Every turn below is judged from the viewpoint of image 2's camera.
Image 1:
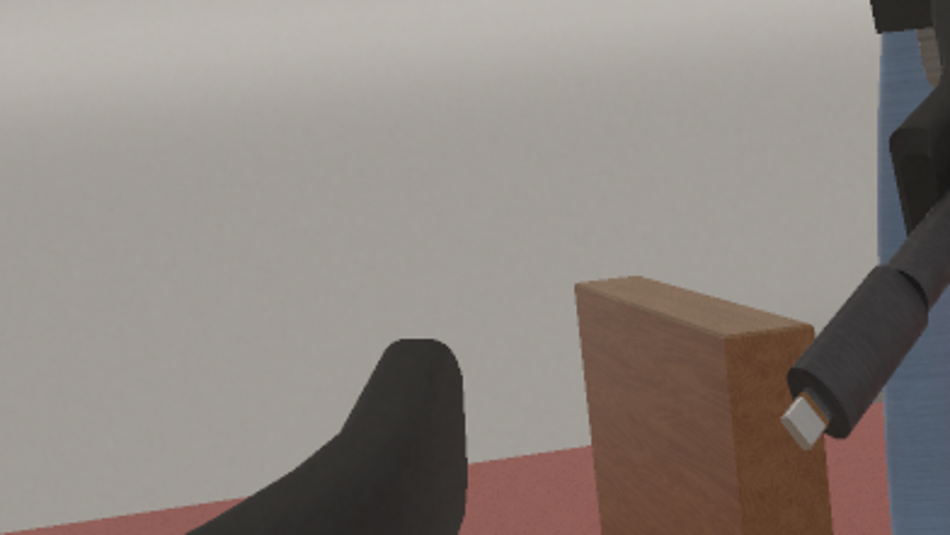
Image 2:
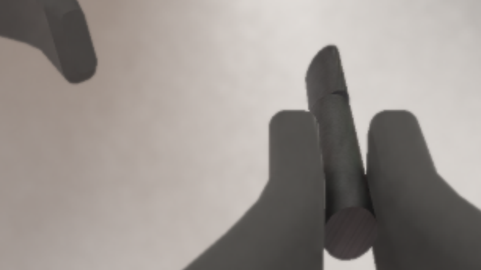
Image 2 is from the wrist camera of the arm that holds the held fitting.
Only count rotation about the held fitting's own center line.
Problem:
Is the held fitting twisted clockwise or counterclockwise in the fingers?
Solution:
Clockwise

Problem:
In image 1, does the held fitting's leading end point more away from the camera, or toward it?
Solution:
Toward

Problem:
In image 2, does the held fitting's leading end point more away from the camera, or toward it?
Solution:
Away
